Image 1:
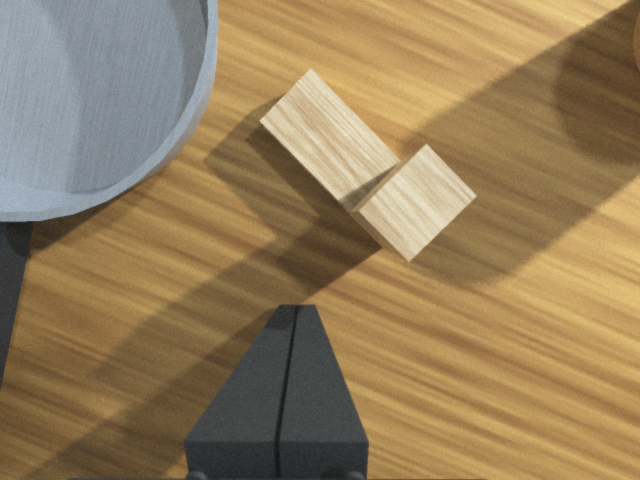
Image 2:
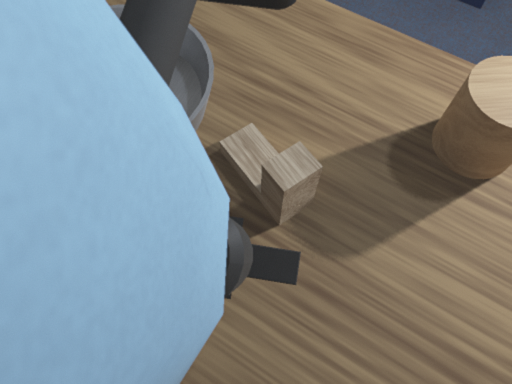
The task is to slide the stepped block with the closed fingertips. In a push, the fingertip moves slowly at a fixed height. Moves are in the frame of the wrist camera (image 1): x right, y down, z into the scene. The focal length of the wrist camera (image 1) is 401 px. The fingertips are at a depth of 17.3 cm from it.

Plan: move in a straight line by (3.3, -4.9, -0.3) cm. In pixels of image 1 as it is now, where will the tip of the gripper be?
(374, 197)

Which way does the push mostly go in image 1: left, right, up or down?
up

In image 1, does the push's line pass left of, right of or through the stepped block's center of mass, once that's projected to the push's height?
Right of it

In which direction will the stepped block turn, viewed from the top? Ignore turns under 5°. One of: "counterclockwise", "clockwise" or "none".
counterclockwise
